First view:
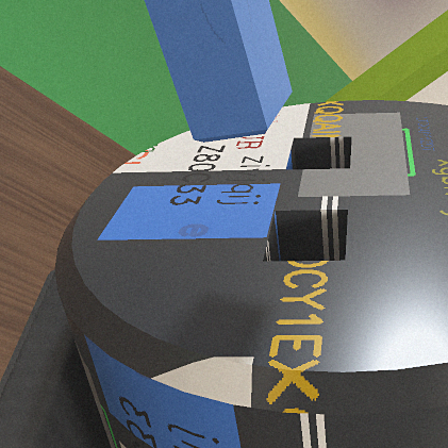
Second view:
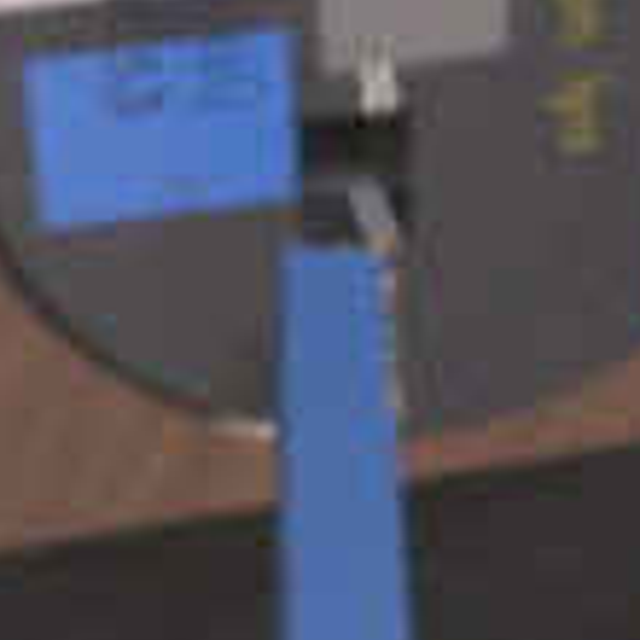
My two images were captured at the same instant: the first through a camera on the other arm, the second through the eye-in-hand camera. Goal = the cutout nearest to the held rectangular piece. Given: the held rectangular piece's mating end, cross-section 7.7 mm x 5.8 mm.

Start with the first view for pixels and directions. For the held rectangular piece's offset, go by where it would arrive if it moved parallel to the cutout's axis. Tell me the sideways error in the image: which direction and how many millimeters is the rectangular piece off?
Left, 4 mm
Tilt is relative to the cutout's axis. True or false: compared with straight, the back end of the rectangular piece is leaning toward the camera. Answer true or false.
false
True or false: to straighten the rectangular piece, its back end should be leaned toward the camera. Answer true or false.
true
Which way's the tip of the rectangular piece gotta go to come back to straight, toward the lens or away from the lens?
Away
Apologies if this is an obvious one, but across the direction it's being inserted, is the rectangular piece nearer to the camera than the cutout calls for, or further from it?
nearer
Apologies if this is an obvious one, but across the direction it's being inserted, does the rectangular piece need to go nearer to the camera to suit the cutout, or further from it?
further
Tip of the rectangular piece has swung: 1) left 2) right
2
